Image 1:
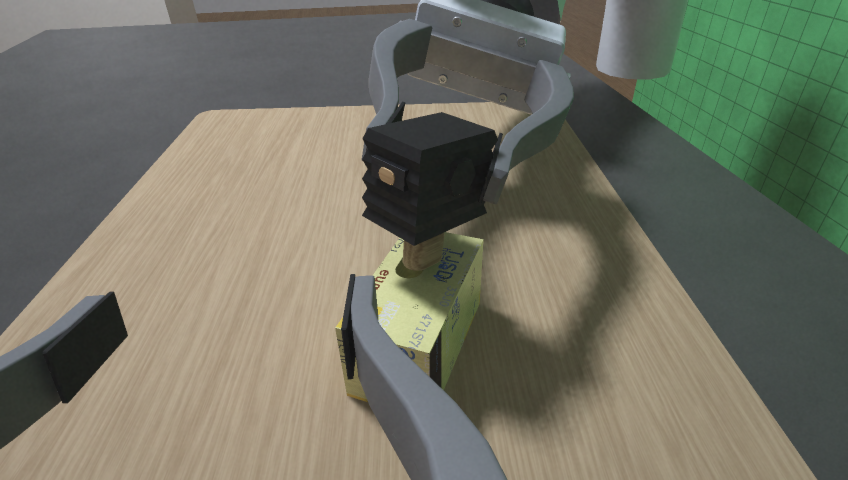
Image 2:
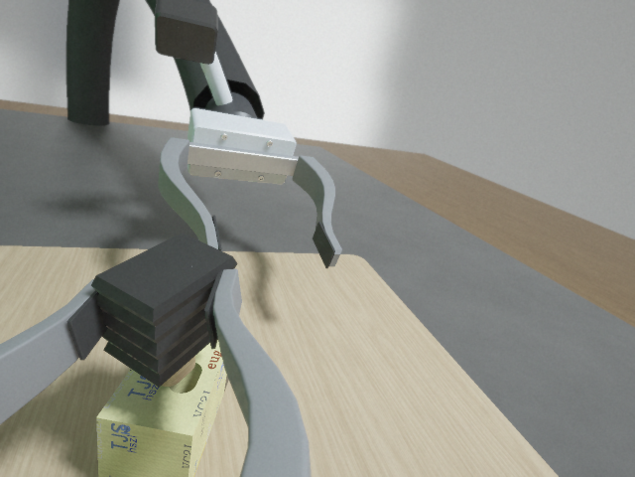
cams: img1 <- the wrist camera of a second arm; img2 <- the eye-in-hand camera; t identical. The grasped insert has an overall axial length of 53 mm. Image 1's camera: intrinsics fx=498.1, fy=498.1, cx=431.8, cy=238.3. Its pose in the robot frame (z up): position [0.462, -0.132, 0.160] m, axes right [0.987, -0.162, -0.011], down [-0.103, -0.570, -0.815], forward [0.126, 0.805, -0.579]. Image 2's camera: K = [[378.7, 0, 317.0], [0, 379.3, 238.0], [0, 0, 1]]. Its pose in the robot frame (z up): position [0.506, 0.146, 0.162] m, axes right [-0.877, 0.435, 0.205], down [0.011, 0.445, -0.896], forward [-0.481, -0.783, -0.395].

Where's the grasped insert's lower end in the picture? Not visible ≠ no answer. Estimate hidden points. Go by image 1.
[422, 260]

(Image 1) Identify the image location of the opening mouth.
[412, 264]

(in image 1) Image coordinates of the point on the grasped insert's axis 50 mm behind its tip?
[432, 138]

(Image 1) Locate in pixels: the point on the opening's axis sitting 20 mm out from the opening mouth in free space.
[410, 222]

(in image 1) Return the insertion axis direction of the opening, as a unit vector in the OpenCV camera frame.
[0.01, 0.82, 0.58]

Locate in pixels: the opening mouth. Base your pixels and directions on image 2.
[185, 376]

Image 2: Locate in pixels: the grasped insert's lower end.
[176, 370]

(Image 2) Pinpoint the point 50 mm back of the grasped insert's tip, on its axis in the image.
[170, 273]

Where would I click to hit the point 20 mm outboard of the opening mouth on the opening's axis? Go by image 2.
[189, 338]

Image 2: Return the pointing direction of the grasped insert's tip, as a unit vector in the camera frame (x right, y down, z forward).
[-0.15, 0.85, 0.50]

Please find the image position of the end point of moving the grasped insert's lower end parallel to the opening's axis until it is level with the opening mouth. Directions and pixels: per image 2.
[175, 375]

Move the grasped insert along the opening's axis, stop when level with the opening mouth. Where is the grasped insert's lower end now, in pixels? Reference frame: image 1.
[422, 265]

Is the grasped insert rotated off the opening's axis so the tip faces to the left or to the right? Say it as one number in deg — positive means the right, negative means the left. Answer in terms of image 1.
-5

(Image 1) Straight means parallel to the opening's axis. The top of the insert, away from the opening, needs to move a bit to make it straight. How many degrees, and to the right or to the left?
5° to the left

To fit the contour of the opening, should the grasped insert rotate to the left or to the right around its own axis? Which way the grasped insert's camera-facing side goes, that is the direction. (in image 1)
Right

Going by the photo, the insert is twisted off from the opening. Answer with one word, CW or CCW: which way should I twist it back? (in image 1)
CCW

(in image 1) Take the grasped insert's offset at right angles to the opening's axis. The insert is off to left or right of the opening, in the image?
Right

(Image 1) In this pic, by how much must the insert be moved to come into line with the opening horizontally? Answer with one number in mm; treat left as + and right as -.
+4.0 mm

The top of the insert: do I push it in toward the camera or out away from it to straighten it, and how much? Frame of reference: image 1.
In toward the camera, 5 degrees

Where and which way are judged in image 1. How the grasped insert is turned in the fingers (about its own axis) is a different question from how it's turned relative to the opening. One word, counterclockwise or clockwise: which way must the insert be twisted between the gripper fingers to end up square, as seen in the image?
counterclockwise

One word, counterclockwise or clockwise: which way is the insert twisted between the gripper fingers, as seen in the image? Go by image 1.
clockwise

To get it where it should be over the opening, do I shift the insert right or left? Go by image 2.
right

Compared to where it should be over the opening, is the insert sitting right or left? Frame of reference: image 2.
left
